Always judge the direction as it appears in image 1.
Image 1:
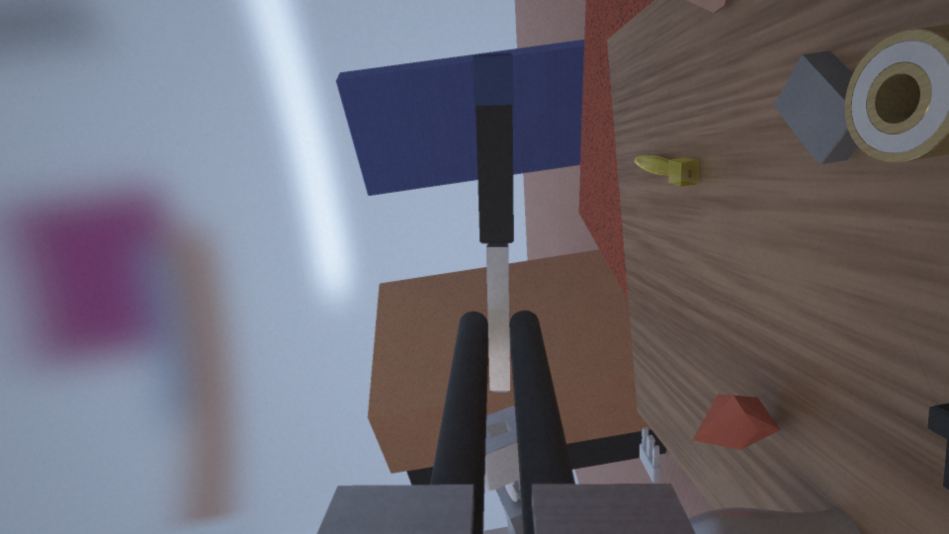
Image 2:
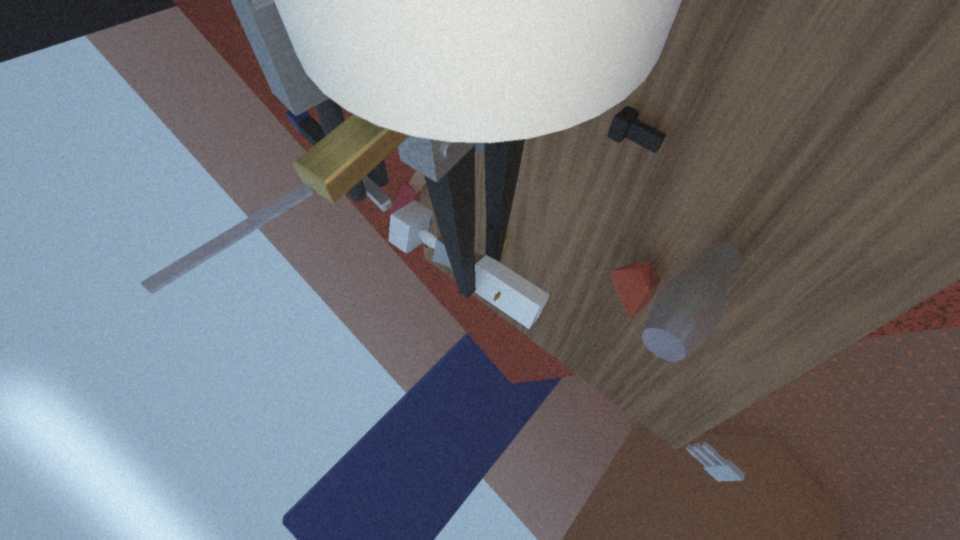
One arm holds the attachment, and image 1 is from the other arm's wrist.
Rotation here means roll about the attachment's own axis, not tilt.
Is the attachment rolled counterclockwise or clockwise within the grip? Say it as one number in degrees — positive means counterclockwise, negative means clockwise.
21
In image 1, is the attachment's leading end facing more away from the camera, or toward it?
Toward
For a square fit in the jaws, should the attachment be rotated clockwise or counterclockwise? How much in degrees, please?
Clockwise, 21°
